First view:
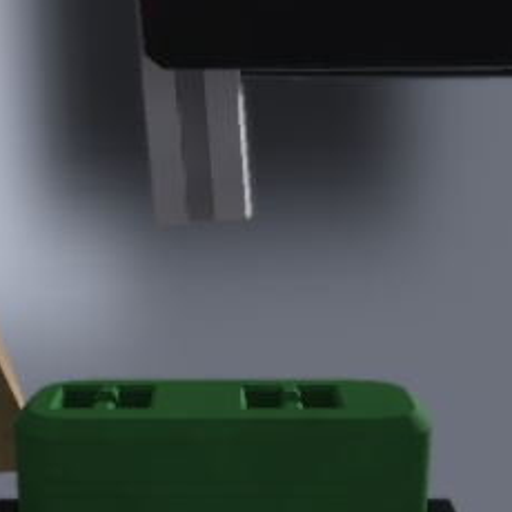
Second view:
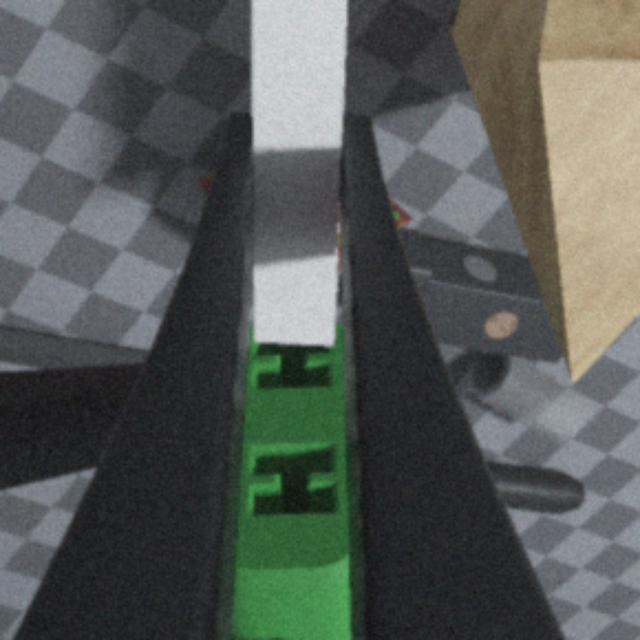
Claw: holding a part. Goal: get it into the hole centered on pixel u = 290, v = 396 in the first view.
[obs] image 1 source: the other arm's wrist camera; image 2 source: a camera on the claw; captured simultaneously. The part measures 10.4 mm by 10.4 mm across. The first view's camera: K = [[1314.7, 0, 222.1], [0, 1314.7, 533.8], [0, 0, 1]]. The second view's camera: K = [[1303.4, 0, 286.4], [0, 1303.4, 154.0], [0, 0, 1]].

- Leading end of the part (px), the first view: [204, 220]
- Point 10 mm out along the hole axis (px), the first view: [292, 314]
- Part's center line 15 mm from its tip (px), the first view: [193, 85]
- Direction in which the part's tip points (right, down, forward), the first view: [0.08, 0.96, 0.28]
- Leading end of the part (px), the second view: [296, 317]
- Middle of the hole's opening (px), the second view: [293, 478]
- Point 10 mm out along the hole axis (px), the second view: [289, 430]
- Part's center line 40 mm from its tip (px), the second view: [300, 57]
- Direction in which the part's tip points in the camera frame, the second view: [-0.01, 0.84, 0.55]
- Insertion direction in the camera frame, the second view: [0.05, 0.79, 0.61]
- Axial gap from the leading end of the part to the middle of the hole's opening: 0.0208 m
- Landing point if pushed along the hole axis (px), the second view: [303, 419]
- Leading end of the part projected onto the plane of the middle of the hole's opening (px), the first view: [205, 393]

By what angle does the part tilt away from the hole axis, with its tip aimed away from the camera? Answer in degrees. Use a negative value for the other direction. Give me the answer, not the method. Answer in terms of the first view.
-4

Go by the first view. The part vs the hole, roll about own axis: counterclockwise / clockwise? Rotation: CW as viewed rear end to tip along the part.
Clockwise

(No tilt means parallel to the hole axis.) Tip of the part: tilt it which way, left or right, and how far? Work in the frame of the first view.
5° to the left

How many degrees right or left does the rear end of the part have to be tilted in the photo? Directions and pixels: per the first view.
5° right.

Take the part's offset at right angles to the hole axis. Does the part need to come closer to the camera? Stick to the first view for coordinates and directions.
Yes.

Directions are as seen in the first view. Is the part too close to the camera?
No.

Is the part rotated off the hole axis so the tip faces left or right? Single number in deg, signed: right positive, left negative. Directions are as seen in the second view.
-4
